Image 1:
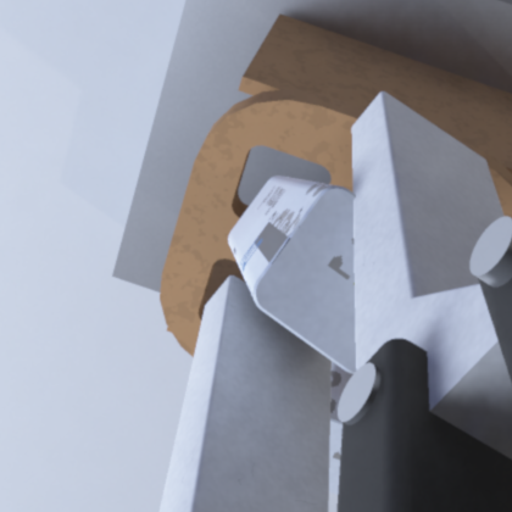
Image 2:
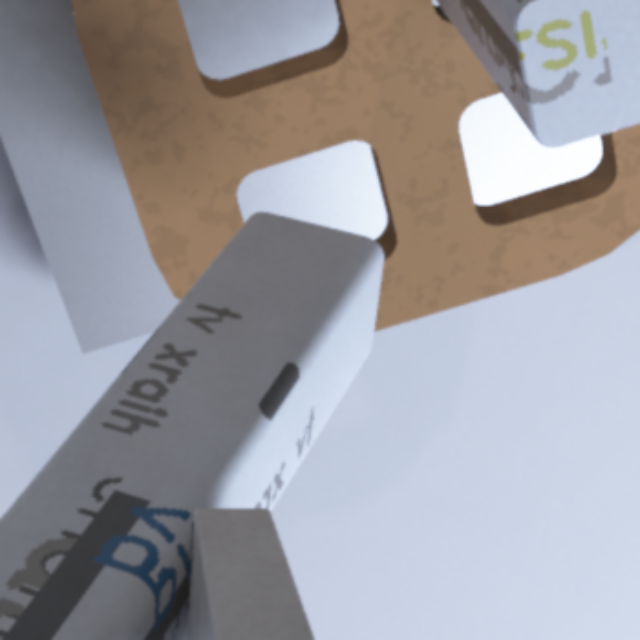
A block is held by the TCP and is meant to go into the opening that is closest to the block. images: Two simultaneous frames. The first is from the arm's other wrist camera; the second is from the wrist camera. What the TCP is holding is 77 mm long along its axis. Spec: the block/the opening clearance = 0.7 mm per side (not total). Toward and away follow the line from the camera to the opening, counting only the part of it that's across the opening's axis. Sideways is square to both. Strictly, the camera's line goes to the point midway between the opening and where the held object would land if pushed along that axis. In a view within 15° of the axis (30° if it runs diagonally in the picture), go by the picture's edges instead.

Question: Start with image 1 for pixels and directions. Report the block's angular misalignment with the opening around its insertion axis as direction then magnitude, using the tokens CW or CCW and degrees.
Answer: CW 19

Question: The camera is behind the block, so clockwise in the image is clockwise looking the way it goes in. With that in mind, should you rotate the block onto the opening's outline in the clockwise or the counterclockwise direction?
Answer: Rotate it in the counterclockwise direction.

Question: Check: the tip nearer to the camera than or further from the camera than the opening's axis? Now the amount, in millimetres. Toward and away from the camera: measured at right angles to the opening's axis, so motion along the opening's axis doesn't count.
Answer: nearer, 3.9 mm

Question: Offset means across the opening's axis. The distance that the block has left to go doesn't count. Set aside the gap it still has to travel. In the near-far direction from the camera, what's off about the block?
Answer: It's too near the camera.

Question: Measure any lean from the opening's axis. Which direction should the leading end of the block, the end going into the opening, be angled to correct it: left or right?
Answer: right

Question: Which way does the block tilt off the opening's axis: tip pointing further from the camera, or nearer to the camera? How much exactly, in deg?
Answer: further, 30°

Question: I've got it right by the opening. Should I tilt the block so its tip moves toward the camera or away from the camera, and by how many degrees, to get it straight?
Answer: Tip toward the camera, 30°
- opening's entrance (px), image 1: (280, 192)
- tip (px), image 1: (284, 231)
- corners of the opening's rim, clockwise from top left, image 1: (251, 141), (335, 170), (309, 242), (228, 214)
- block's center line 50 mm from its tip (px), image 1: (317, 257)
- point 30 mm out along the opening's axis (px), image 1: (247, 277)
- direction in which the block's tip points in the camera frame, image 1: [-0.15, 0.05, 0.99]
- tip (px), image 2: (309, 284)
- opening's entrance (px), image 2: (318, 218)
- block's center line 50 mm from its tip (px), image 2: (104, 570)
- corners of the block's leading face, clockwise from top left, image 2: (247, 206), (387, 239), (370, 362), (238, 326)
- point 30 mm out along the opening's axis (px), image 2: (373, 354)
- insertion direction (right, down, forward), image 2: [-0.06, -0.54, 0.84]
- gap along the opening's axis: 19.1 mm
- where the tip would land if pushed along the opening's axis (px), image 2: (279, 204)
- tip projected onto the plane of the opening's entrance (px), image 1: (303, 181)

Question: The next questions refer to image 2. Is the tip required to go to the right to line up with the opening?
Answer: yes
